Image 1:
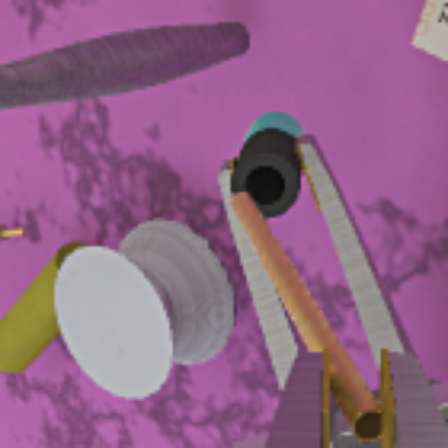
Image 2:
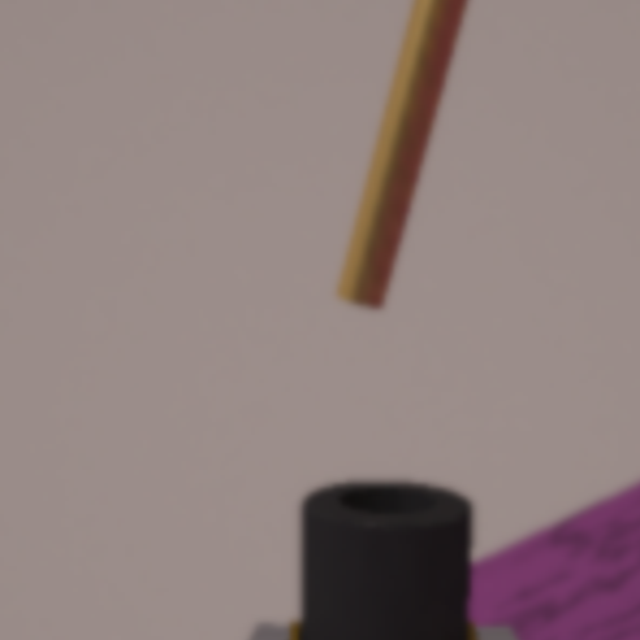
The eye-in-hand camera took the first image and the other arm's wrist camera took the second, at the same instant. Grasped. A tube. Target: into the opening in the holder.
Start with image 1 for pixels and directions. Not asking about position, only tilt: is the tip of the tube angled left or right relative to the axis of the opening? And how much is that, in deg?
Left, 15 degrees
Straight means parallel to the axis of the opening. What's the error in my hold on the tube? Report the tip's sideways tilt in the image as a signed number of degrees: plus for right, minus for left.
-15°
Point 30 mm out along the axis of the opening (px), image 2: x=395, y=238
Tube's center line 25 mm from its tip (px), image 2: x=418, y=81
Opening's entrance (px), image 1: x=265, y=185
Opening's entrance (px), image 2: x=387, y=500
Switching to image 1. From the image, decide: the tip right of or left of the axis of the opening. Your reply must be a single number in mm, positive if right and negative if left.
-5
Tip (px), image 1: x=241, y=202
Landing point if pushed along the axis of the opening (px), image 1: x=248, y=179
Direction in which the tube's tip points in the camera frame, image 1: [-0.23, -0.32, 0.92]
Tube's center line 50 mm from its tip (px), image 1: x=281, y=270
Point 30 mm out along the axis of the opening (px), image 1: x=257, y=217
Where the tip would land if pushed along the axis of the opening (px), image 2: x=355, y=493
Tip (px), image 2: x=359, y=300
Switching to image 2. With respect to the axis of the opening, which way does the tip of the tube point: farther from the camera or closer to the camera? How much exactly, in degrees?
Farther, 6 degrees
